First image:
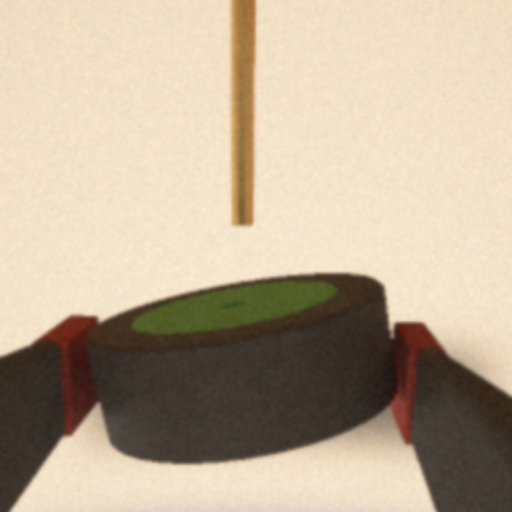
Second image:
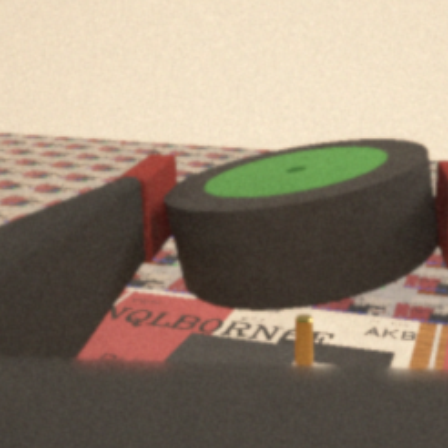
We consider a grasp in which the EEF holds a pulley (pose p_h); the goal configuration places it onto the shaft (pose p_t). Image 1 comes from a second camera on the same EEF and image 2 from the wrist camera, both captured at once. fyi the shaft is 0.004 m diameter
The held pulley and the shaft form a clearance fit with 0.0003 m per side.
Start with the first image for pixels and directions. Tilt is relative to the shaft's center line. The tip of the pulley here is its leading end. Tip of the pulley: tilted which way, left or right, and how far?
10° to the left
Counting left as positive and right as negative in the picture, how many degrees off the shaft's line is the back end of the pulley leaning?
-10°
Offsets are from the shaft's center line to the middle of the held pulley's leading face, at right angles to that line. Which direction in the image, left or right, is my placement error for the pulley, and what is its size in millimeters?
Left, 1.5 mm
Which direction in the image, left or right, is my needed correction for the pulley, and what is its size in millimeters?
Right, 1.5 mm
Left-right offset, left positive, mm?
1.5 mm
